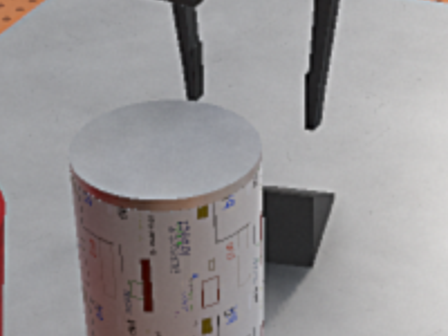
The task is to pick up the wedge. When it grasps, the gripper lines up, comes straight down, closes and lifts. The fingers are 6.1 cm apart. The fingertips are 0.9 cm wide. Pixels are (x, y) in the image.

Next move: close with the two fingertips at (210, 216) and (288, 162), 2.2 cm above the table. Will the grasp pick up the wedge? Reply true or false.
false
